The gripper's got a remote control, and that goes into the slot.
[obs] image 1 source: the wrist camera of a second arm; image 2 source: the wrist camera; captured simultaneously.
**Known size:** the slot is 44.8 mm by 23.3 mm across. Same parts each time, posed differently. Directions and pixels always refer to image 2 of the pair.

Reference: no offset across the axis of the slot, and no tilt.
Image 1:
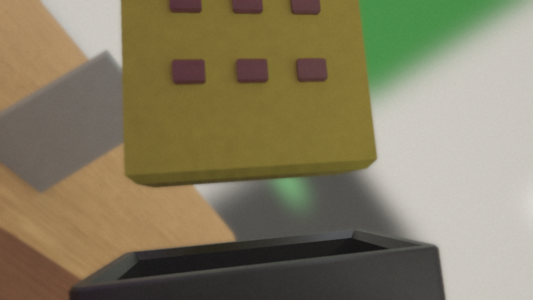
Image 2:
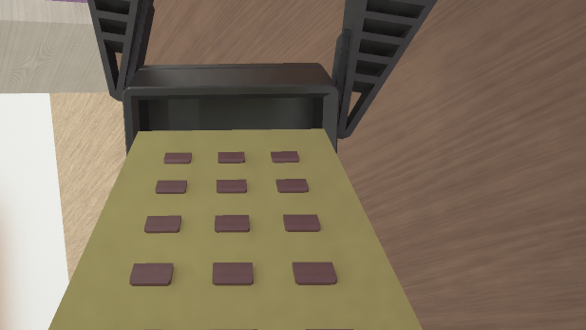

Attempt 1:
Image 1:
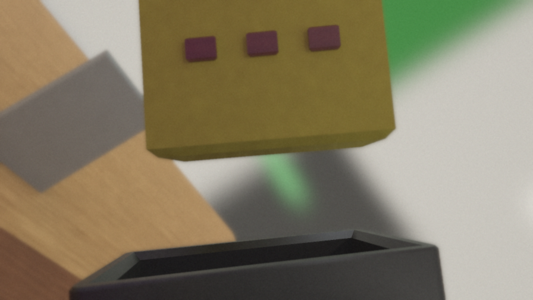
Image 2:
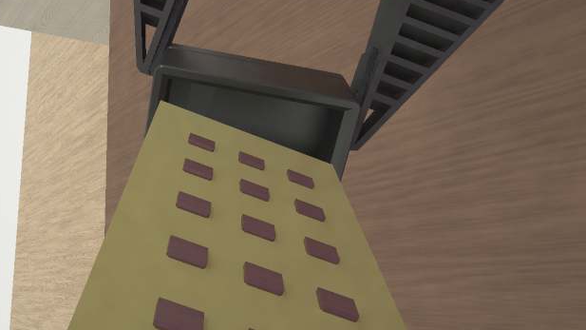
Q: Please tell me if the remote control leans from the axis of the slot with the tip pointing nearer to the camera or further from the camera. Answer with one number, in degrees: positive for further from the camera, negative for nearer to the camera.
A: 3

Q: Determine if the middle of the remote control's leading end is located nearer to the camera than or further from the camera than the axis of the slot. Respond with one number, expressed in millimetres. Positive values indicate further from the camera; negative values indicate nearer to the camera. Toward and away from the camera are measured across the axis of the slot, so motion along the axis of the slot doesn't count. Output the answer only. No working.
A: -1.0

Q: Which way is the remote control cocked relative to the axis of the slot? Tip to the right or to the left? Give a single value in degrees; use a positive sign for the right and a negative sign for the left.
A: -1

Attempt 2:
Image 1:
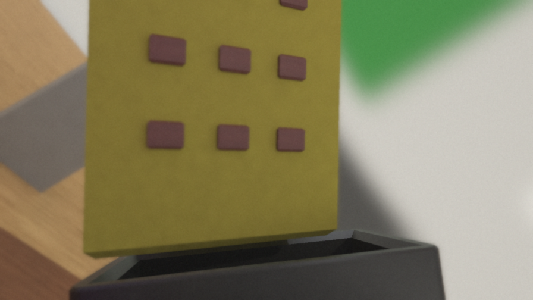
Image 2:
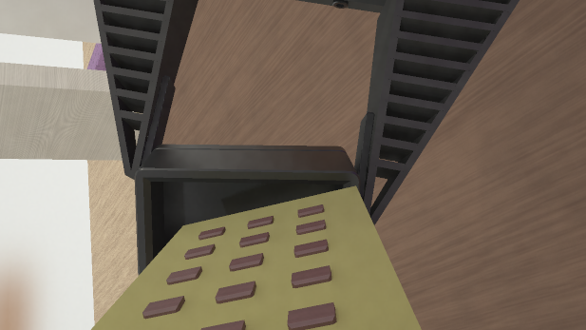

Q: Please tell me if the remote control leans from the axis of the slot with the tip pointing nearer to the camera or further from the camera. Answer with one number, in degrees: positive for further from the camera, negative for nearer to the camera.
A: 8

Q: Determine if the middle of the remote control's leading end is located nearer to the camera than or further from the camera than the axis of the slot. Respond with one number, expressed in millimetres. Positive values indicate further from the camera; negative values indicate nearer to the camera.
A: 0.9

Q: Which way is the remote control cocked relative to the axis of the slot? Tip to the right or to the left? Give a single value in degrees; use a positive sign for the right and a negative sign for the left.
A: 5

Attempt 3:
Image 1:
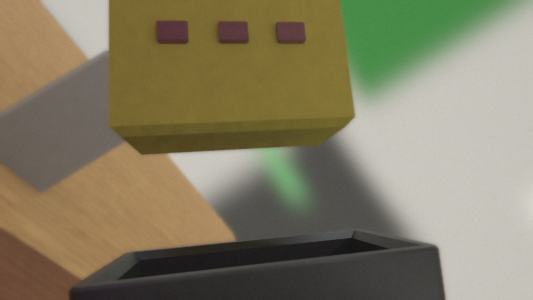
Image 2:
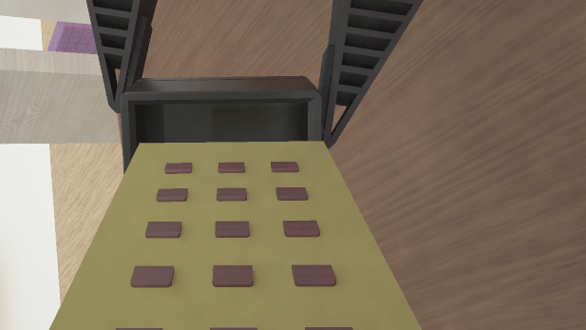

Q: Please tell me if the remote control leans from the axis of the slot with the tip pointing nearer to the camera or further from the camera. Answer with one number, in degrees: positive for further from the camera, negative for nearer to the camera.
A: -3

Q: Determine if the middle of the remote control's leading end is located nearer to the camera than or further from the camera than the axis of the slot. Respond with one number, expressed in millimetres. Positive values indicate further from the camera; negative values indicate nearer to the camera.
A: 1.2

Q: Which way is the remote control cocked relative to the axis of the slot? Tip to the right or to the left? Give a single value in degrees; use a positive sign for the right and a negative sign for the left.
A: 0
